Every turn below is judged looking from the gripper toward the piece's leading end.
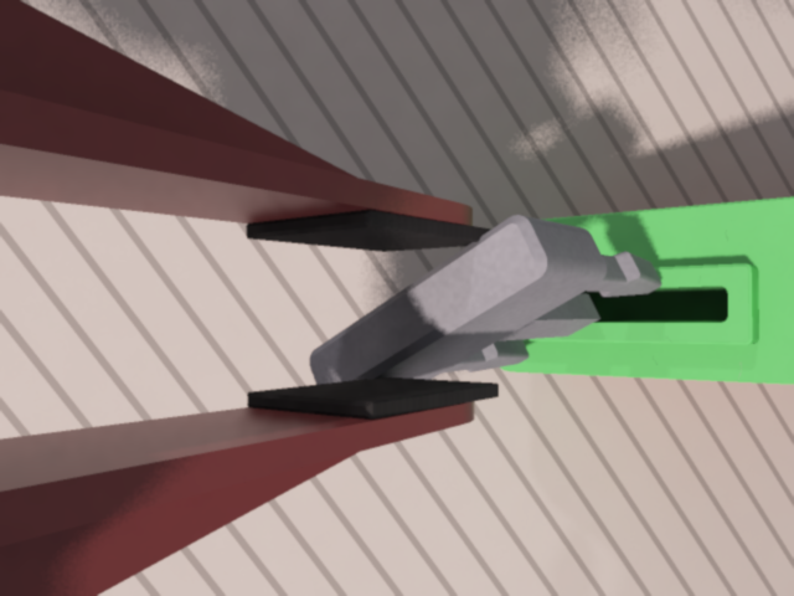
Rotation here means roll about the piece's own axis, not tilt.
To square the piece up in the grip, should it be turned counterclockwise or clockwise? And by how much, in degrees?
Clockwise, 27 degrees
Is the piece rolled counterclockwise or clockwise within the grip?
Counterclockwise
